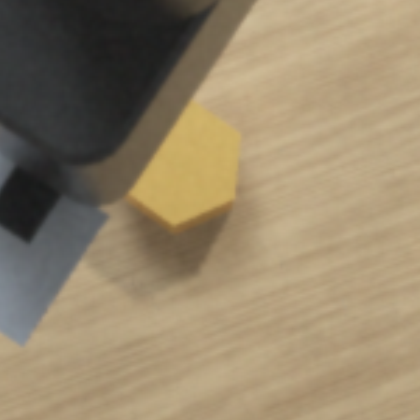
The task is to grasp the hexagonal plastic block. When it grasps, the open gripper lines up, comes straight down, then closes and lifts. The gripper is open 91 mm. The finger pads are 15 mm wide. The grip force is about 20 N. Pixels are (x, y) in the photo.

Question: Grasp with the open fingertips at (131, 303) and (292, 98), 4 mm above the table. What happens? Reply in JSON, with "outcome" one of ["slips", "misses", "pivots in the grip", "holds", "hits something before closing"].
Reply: {"outcome": "holds"}
